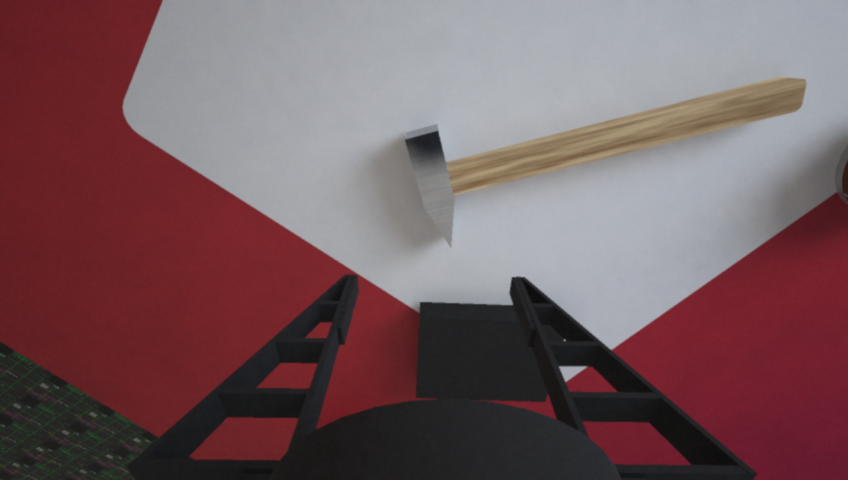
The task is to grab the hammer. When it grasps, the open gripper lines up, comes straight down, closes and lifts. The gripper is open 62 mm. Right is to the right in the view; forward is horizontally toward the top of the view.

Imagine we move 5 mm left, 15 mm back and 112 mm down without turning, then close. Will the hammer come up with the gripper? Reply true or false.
true

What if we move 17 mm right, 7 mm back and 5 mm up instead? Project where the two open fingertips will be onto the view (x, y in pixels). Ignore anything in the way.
[400, 303] and [552, 305]

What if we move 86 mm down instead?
[381, 203] and [481, 204]

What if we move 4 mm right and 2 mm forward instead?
[368, 278] and [521, 280]

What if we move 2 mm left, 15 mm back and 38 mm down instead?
[369, 264] and [488, 266]

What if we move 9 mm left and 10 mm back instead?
[339, 301] and [487, 303]

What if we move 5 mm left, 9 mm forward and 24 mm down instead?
[355, 237] and [491, 238]

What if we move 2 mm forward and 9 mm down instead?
[361, 267] and [506, 269]

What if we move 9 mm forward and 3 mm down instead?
[357, 261] and [511, 263]
